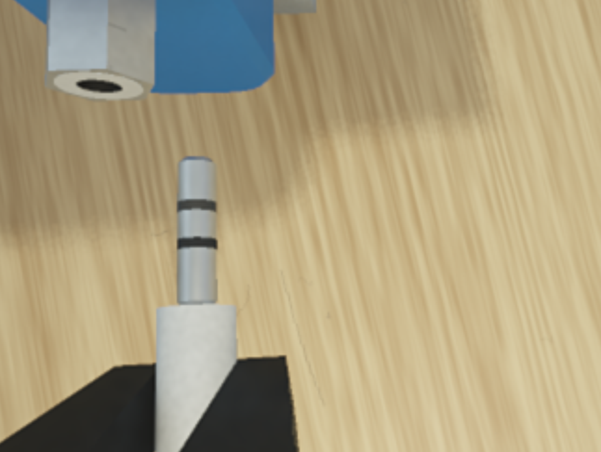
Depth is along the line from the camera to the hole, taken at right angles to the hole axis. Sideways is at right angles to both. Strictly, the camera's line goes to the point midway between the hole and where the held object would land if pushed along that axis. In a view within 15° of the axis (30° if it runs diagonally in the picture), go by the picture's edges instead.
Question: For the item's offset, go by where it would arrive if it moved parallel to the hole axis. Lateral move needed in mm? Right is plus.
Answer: -8.5 mm
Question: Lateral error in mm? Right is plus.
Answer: 8.5 mm
